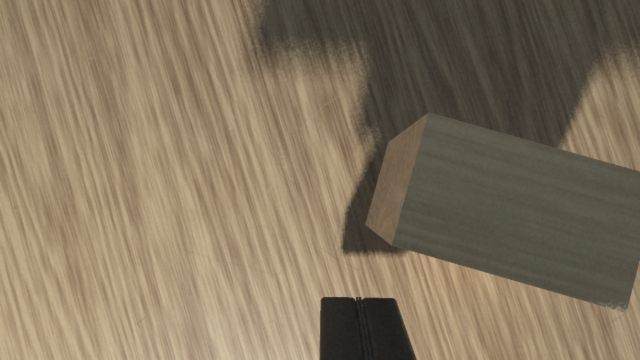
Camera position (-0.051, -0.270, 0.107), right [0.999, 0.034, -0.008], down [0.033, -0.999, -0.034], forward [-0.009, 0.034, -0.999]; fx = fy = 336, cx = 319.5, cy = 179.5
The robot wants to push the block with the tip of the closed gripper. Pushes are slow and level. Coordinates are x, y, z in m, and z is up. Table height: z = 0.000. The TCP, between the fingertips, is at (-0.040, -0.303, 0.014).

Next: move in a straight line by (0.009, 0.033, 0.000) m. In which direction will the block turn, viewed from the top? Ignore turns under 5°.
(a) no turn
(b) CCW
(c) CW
c
